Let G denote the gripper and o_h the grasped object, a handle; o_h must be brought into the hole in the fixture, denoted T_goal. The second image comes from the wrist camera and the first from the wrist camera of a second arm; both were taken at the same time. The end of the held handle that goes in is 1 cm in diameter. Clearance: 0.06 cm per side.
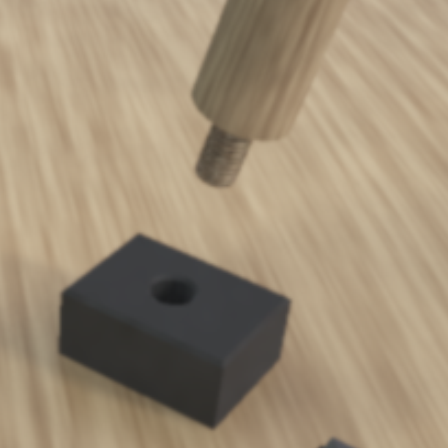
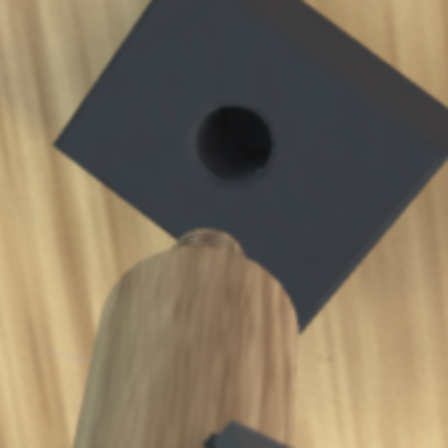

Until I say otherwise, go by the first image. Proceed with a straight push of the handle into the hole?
Not yet. Swing the handle's tail end 12° left and 7° away from the camera, pivoting on its tip. Move the handle 6.5 mm left and 5.2 mm away from the camera. Then push it straight in.
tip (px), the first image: [214, 175]
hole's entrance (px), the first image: [172, 289]
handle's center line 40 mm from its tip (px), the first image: [274, 30]
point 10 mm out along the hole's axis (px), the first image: [176, 256]
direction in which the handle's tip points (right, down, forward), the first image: [-0.25, 0.60, 0.76]
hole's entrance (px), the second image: [231, 145]
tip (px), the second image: [206, 262]
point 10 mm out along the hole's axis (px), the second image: [214, 162]
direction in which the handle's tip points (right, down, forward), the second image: [0.20, -0.50, 0.84]
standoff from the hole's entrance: 36.8 mm
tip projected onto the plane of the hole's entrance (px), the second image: [270, 187]
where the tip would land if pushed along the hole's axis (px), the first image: [197, 305]
